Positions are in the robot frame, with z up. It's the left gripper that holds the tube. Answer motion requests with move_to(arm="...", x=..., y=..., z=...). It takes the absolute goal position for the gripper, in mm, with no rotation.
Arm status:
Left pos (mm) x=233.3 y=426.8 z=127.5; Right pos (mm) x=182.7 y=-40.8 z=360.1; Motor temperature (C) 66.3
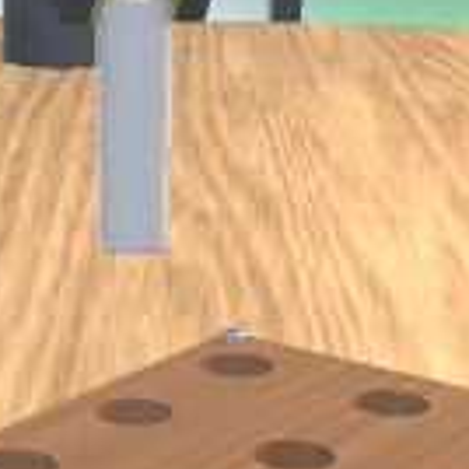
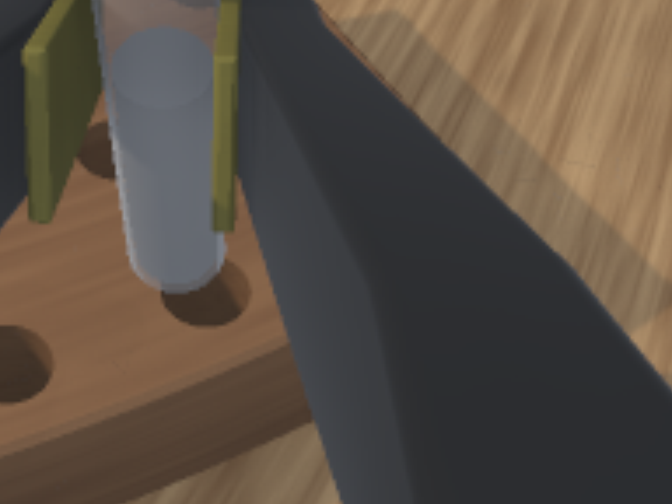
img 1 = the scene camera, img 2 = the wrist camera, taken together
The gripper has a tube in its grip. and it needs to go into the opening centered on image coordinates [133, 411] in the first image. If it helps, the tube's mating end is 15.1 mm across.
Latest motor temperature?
66.3 C
